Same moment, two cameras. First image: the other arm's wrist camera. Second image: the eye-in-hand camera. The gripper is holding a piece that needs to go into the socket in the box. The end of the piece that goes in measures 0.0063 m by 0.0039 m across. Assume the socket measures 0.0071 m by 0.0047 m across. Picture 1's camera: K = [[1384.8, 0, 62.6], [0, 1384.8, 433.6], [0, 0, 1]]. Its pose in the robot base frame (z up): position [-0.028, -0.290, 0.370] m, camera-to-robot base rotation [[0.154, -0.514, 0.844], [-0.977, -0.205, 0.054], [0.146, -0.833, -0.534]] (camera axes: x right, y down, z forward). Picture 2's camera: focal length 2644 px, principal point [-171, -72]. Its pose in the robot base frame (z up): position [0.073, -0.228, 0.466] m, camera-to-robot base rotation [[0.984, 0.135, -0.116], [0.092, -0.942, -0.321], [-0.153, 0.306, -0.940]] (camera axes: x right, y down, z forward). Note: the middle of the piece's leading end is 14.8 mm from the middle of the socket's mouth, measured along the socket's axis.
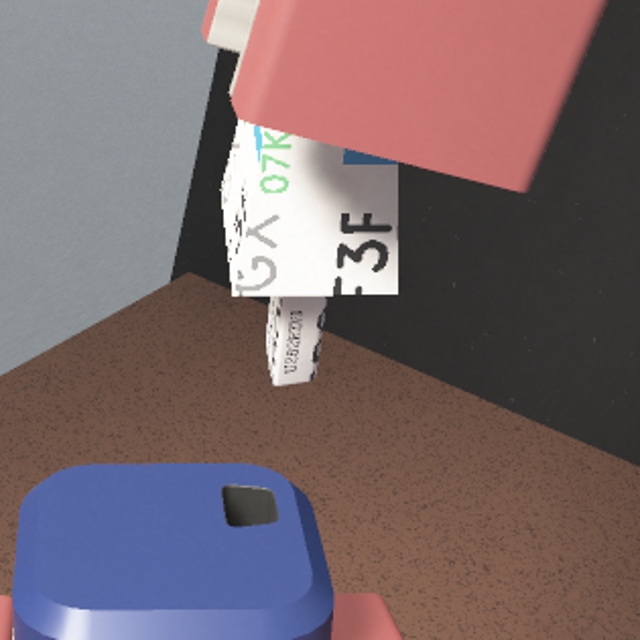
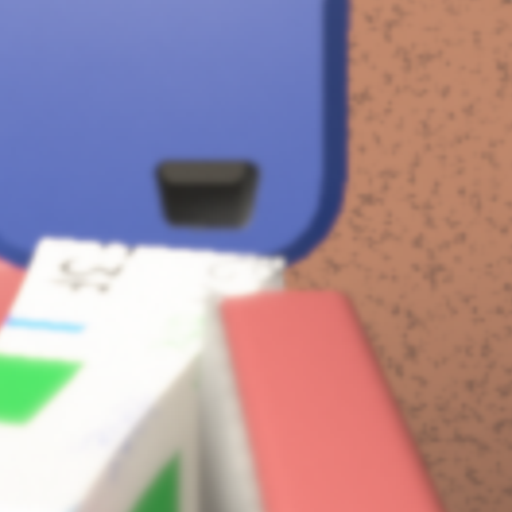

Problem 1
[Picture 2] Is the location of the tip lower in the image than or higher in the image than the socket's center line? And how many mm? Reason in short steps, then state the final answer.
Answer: Tip at [214, 296], socket at [207, 194]
Gap along the axis ≈ 14.8 mm
Pushed straight in, it lands at [207, 236]
Its miss has a component of 41.8 px down in the image
Scale that way ≈ 14.31 px/mm
Offset = 41.8 / 14.31 = 2.9 mm
Answer: lower, 2.9 mm
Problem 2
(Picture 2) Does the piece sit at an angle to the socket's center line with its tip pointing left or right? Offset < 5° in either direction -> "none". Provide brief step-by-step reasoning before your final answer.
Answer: Tip at [214, 296]
30 mm back along its center line: [80, 448]
If it were straight, that would be at [231, 457]
The difference has a component of 150.8 px left
At about 19.42 px/mm, that's 150.8 / 19.42 = 7.8 mm
Its back end leans asin(7.8 / 30) = 15° that way, so its tip points right
Answer: right
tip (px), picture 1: [290, 362]
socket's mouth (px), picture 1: [249, 505]
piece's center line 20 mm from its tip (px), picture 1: [313, 169]
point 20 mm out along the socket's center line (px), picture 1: [260, 308]
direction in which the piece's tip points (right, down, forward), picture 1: [0.03, 0.71, 0.71]
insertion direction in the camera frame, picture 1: [0.02, 0.87, 0.50]
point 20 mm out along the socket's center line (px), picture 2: [216, 273]
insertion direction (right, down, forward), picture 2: [0.11, -0.14, 0.98]
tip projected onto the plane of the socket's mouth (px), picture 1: [281, 504]
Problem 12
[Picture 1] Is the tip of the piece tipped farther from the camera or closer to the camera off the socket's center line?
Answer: farther
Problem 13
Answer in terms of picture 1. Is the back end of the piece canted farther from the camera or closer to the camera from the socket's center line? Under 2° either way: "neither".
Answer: closer
